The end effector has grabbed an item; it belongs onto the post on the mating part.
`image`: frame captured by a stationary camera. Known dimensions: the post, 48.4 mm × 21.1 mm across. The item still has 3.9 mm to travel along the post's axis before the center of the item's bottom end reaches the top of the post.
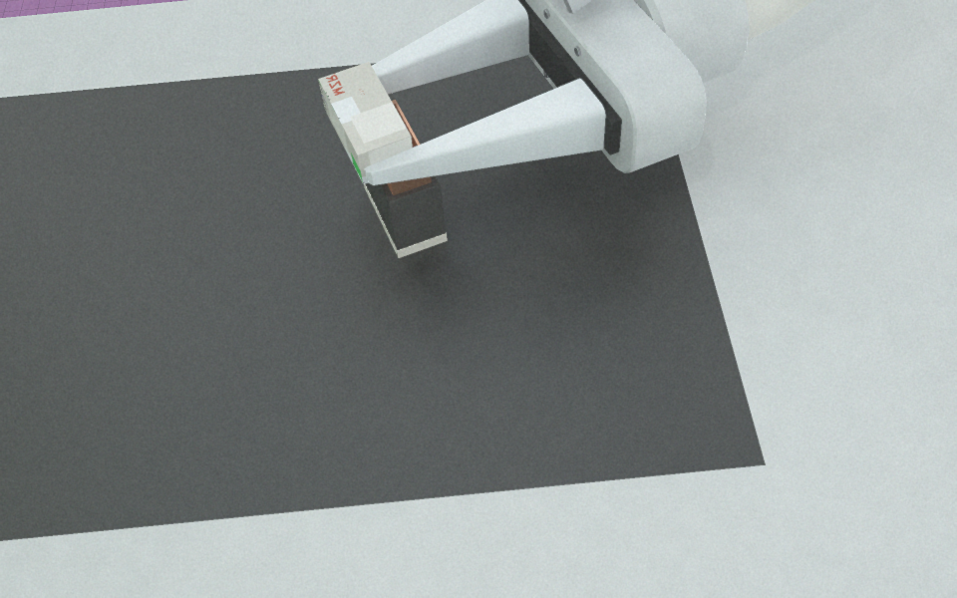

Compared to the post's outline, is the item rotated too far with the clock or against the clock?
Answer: against
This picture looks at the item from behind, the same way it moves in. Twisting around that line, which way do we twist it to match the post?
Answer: Clockwise.
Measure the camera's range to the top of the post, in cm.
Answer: 51.8 cm
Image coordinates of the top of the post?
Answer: [392, 135]
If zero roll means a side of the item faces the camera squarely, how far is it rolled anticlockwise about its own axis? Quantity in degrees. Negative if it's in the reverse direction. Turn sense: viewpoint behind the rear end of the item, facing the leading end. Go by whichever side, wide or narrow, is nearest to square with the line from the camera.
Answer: 14
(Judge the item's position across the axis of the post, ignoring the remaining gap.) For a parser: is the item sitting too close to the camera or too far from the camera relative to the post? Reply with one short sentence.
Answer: It is too close to the camera.
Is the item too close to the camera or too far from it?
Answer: Too close
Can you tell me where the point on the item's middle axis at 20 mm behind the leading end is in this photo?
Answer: [364, 110]
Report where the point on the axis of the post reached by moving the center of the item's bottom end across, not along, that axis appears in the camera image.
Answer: [391, 130]
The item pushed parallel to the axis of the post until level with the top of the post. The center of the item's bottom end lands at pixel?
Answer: [369, 142]
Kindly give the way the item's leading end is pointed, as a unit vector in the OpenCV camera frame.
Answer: [0.02, 0.53, 0.85]
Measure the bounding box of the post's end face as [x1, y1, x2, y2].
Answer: [357, 99, 428, 173]
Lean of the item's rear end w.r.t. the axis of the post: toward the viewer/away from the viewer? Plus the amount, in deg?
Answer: Toward, 3 deg
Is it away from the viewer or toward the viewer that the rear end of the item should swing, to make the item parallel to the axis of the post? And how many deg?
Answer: Away, 3 deg
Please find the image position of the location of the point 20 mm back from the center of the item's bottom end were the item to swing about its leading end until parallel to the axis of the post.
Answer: [363, 108]
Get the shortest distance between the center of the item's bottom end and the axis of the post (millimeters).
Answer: 12.3 mm
